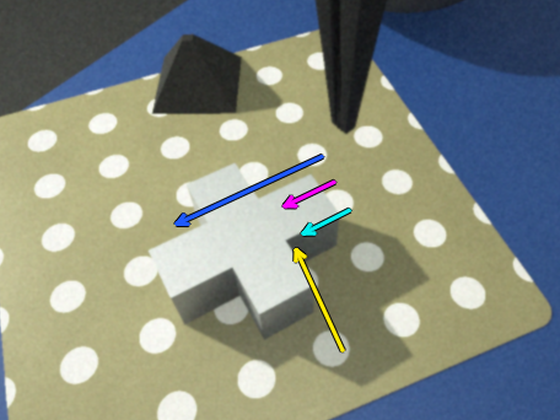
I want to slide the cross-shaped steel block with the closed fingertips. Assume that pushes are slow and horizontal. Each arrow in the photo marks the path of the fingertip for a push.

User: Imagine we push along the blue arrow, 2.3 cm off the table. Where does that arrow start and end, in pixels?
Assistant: From (321, 156) to (177, 223)

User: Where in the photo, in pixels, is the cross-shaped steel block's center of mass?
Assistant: (249, 247)

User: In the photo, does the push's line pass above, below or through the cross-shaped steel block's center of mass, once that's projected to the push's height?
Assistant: Above it

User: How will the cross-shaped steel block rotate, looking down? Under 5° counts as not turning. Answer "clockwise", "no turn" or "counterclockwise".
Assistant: counterclockwise
